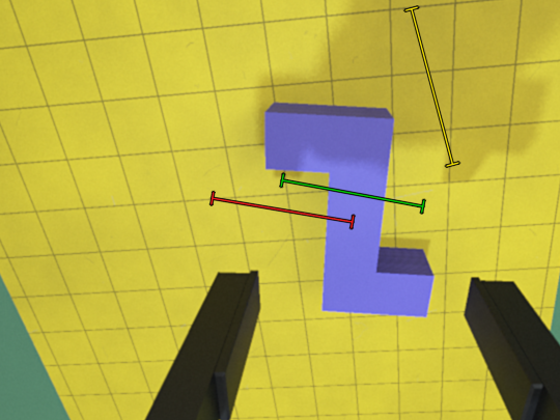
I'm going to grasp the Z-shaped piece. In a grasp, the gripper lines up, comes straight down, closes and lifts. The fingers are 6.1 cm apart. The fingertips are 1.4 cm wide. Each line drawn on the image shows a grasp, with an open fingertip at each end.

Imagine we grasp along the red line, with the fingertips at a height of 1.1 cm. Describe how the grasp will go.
A finger hits the Z-shaped piece on the way in.
